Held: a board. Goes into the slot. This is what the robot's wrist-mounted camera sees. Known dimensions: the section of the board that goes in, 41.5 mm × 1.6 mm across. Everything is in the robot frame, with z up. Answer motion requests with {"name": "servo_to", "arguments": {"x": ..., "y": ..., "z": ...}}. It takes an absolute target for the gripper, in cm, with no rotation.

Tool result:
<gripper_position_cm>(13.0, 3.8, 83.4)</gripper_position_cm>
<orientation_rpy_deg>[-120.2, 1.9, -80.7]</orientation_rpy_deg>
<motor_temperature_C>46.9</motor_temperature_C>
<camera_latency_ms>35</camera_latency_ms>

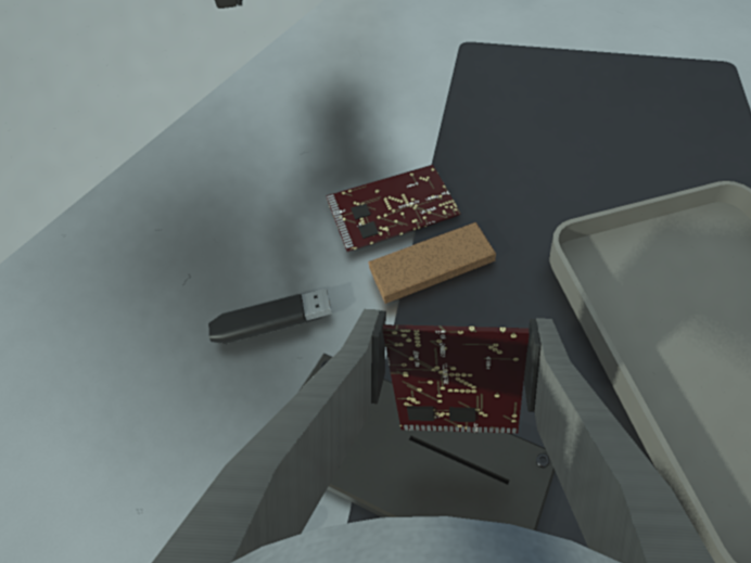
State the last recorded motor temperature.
46.9 C
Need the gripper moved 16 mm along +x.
{"name": "servo_to", "arguments": {"x": 14.6, "y": 3.8, "z": 83.4}}
